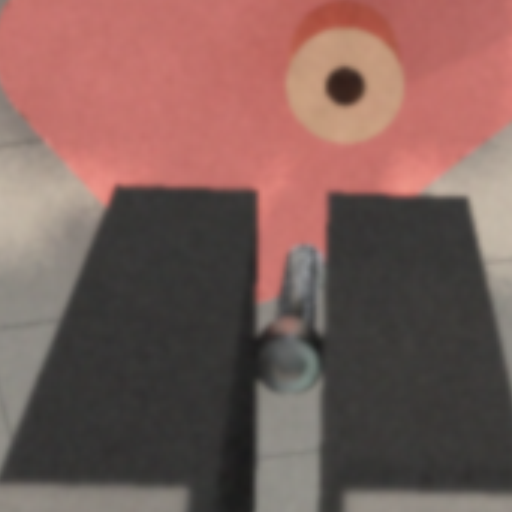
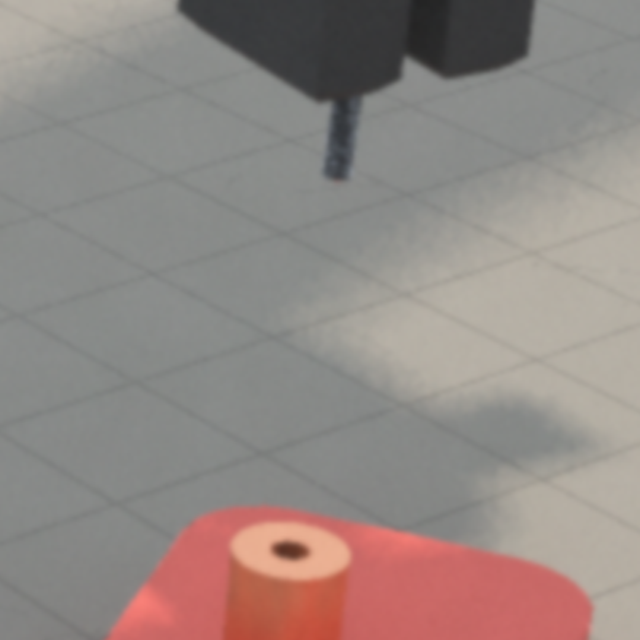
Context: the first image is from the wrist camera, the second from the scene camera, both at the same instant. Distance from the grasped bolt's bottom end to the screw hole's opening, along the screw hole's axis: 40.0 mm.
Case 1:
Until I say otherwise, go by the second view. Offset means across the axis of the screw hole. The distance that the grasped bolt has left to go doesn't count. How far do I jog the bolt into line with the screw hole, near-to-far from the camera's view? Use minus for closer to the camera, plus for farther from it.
-4.5 mm
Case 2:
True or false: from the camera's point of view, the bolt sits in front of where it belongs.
False
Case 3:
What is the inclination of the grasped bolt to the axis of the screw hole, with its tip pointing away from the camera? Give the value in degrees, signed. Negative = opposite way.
-1.3
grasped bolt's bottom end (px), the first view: (304, 260)
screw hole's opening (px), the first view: (345, 86)
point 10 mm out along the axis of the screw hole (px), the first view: (345, 114)
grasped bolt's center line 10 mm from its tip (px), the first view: (296, 310)
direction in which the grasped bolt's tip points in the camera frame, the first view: [-0.01, -0.42, 0.91]
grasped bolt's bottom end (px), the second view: (336, 176)
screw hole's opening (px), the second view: (290, 550)
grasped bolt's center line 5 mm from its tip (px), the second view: (342, 129)
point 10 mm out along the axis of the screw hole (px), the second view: (299, 464)
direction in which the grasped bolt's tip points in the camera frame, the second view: [-0.01, 0.89, 0.45]
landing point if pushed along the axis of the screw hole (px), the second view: (299, 530)
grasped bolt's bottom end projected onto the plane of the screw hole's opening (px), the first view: (312, 116)
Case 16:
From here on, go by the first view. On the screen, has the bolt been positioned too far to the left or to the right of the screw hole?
It has been positioned too far to the left.
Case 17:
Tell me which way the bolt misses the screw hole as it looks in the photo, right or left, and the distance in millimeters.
Left, 3.2 millimeters
